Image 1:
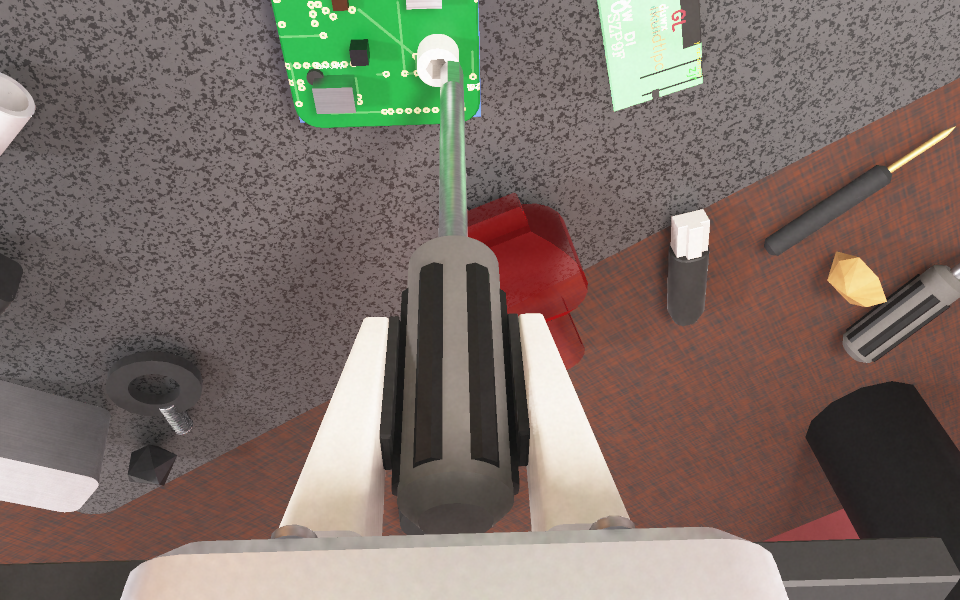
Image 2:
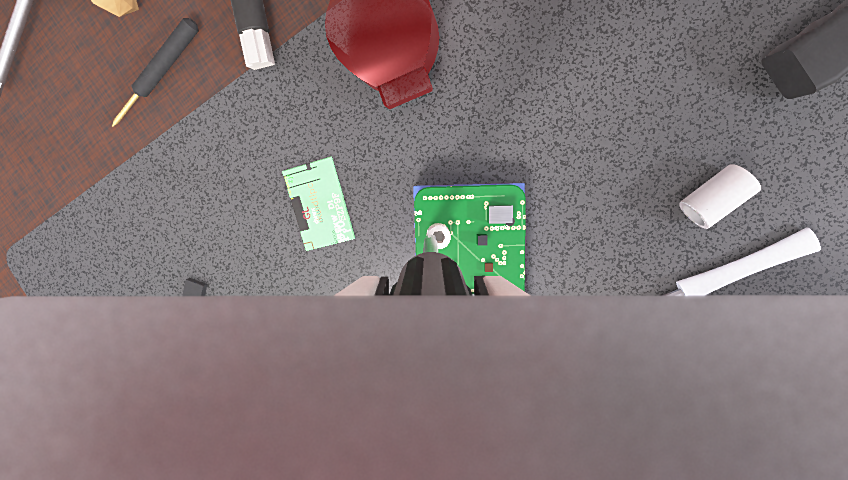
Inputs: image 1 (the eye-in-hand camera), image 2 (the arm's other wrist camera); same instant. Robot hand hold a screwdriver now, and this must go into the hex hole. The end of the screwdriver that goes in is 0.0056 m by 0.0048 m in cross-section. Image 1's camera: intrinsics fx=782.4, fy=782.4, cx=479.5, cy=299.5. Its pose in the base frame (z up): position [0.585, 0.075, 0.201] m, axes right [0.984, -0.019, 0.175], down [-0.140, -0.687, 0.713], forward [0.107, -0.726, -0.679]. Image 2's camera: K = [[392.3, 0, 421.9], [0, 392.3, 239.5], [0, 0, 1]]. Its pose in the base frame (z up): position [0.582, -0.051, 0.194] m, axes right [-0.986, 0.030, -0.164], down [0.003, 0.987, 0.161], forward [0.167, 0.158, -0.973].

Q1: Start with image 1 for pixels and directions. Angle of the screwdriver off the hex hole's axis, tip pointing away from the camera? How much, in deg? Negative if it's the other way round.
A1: 0

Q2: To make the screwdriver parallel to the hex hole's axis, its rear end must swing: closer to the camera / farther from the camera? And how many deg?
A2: 0°

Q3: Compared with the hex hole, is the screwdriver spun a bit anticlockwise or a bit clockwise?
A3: clockwise

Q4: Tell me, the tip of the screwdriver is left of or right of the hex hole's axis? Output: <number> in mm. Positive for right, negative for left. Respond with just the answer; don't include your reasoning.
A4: 3.4

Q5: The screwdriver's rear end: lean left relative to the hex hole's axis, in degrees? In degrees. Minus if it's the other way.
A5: 0

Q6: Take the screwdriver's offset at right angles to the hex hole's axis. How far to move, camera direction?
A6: 1.0 mm away from the camera.

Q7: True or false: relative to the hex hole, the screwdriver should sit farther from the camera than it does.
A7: True
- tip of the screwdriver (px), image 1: (451, 69)
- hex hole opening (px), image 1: (438, 69)
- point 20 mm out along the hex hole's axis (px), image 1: (437, 115)
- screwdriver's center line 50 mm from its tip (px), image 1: (453, 201)
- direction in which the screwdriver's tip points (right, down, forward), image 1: [-0.03, -0.73, 0.69]
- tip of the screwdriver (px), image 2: (430, 240)
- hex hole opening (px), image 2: (438, 237)
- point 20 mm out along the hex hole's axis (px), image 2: (439, 245)
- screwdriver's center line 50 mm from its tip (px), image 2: (430, 266)
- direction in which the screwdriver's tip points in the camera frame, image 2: [0.02, -0.16, 0.99]
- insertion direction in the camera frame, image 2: [0.02, -0.16, 0.99]
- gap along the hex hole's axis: 1.7 mm
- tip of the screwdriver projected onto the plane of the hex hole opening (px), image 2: (430, 239)
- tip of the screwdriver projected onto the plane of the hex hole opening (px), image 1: (451, 65)
